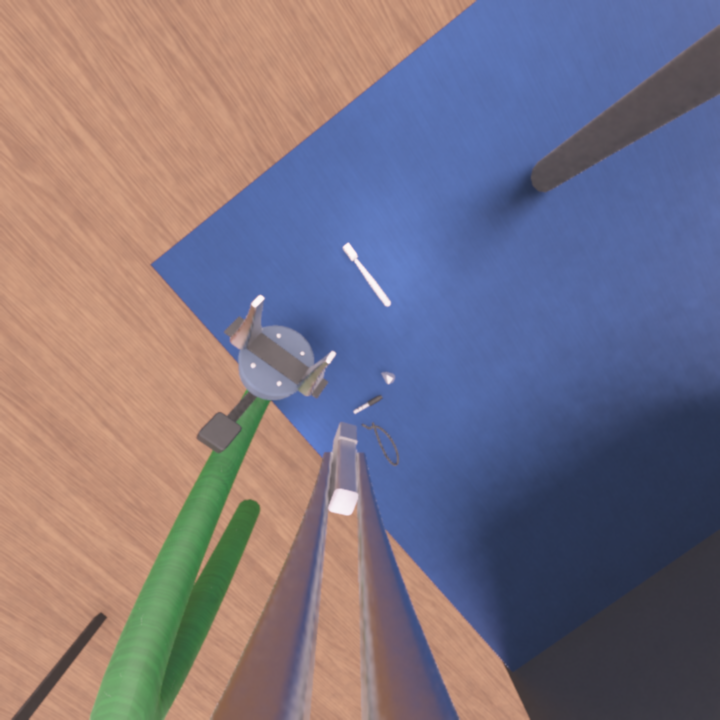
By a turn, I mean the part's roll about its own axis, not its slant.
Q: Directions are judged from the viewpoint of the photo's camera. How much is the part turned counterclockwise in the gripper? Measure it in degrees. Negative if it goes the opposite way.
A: -16
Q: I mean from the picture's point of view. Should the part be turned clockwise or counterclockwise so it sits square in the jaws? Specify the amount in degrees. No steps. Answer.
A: counterclockwise, 16°
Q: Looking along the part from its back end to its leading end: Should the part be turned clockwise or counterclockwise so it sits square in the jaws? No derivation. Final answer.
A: counterclockwise
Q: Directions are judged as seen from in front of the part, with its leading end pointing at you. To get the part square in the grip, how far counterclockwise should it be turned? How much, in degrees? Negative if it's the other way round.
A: -16
